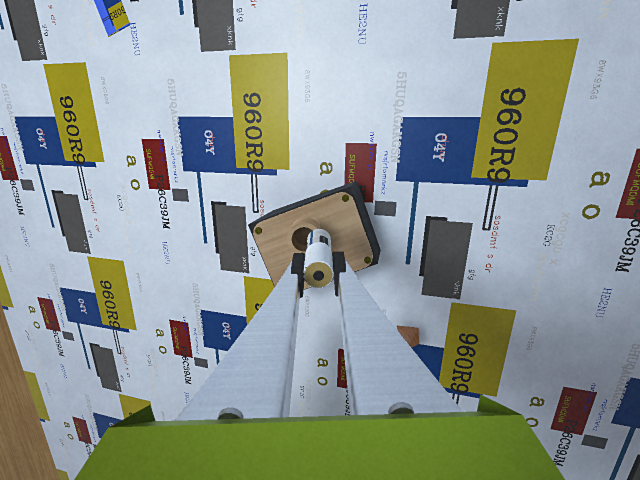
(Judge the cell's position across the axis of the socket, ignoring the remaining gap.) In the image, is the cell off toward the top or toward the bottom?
Top
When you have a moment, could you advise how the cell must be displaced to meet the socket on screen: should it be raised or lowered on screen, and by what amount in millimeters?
Lowered, 4.7 mm
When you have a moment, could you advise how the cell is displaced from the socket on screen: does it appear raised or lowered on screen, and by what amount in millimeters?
Raised, 4.7 mm
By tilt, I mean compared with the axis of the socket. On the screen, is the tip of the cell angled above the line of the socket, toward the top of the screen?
Yes
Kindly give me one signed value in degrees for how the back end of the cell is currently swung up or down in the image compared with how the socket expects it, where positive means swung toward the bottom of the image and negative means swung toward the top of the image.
+7°
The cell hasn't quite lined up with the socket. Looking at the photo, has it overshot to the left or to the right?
It has overshot to the right.
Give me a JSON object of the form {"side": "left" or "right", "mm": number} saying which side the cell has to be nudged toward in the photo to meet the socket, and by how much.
{"side": "left", "mm": 10.3}
